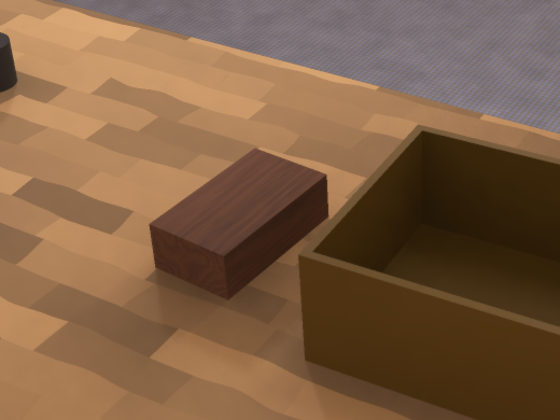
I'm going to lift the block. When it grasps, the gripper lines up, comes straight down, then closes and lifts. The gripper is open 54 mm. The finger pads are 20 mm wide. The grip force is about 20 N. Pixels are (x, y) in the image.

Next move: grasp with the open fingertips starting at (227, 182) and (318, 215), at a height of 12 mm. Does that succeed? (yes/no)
yes
